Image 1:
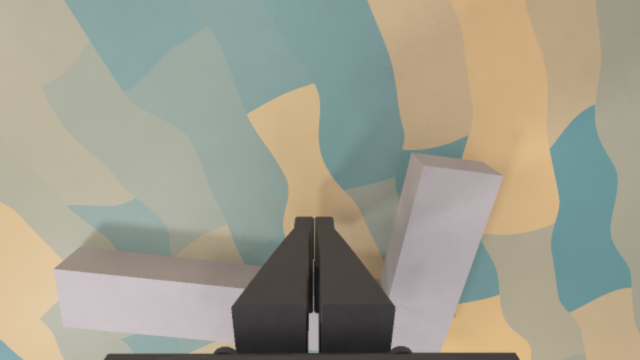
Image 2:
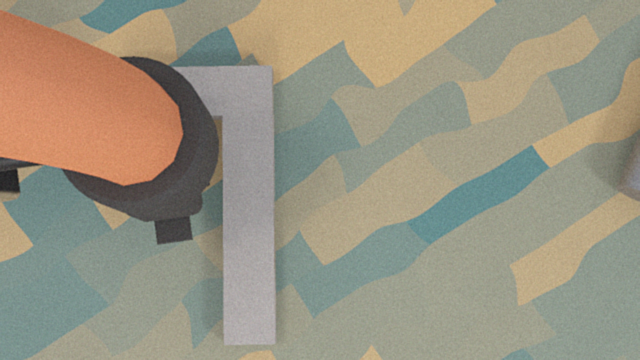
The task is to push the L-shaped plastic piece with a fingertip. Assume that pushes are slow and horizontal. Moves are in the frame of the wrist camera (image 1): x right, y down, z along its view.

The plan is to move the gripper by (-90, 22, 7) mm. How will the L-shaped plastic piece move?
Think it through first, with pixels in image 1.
The push goes from (314, 237) to (97, 287).
In image 1, it goes mostly left.
The center of mass is at (306, 287).
The push's line passes above the center of mass.
Pushing left, above the center of mass, turns it counterclockwise.
Answer: It slides, and turns counterclockwise by about 10° (seen from above).

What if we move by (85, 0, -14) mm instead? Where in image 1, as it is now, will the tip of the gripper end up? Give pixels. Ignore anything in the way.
(555, 243)
